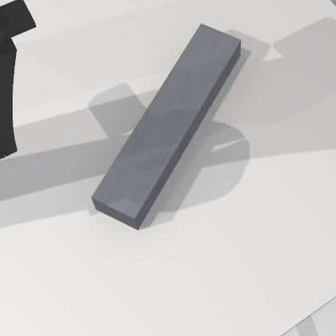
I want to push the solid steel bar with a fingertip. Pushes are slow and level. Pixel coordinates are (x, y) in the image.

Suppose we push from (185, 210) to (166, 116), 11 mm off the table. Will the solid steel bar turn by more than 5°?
Yes.
